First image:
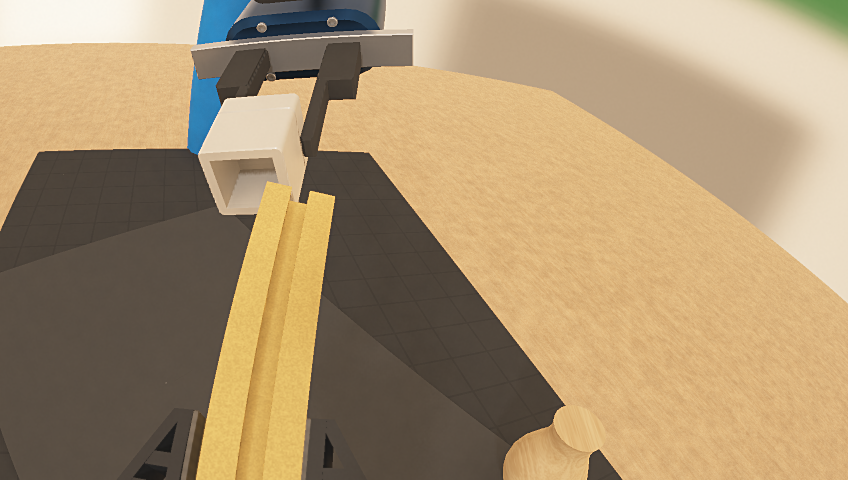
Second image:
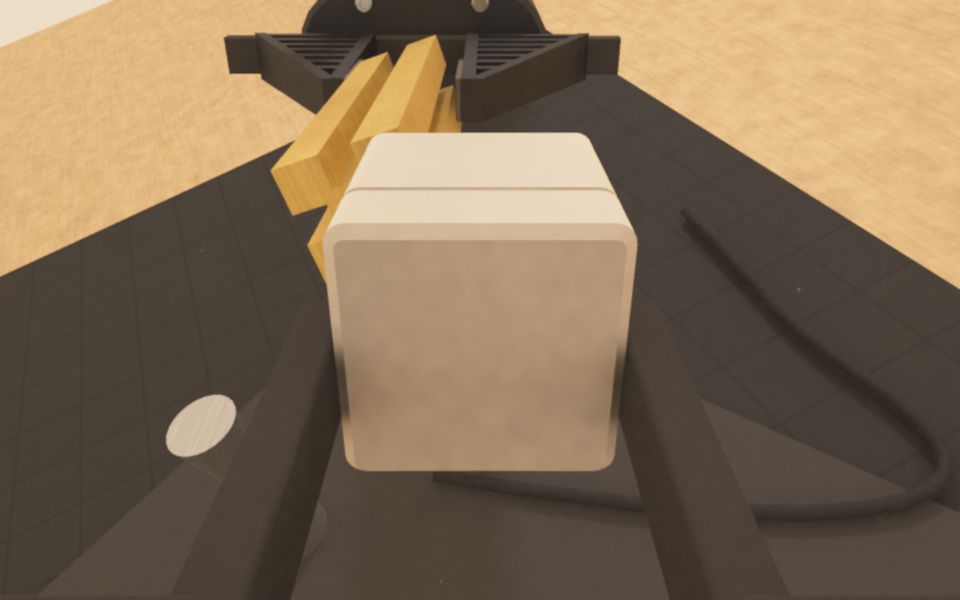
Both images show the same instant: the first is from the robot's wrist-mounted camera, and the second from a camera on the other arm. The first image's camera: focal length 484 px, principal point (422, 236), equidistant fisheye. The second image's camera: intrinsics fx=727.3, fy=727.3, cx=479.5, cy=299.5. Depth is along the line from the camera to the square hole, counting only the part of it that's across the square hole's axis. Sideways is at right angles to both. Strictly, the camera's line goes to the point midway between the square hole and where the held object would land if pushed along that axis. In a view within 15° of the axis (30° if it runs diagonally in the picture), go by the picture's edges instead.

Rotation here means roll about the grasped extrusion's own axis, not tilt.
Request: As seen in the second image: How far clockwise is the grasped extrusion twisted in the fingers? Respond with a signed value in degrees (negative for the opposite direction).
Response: -18.7
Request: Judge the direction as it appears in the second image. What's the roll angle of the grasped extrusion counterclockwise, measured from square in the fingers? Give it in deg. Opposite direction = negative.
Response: 18.7
